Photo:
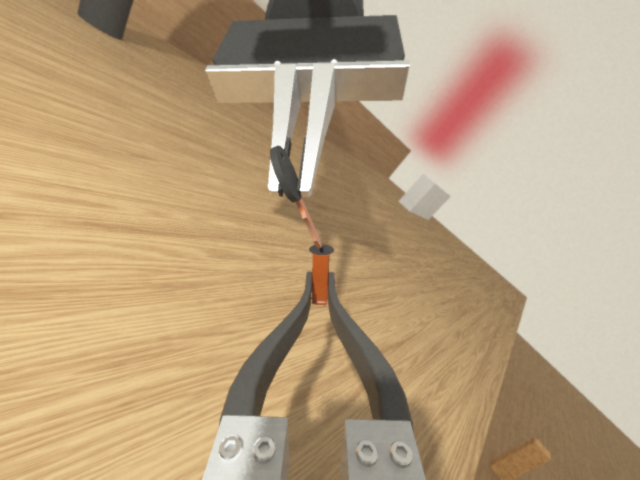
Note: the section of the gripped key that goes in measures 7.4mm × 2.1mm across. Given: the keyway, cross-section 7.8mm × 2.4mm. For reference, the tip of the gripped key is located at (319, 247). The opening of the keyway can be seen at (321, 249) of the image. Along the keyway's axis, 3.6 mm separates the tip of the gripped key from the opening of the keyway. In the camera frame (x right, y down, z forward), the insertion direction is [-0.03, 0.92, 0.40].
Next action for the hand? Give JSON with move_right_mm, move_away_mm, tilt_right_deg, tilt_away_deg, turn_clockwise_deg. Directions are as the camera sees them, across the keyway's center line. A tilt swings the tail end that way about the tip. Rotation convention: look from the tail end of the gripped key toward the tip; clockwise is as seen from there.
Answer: {"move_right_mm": 1.0, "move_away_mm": 4.9, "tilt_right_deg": 23, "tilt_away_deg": 2, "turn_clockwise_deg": 1}
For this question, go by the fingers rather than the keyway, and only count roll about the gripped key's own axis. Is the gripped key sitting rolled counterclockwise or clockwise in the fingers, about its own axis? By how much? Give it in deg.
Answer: Unclear from this view: somewhere between 17° clockwise and 15° counterclockwise. A closer look or another angle would help.
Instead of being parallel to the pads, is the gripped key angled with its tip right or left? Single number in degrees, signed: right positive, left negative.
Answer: 21
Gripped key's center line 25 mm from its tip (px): (299, 202)
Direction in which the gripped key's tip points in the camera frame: [0.37, 0.84, 0.40]
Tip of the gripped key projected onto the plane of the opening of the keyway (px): (319, 253)
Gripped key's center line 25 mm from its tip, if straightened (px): (321, 198)
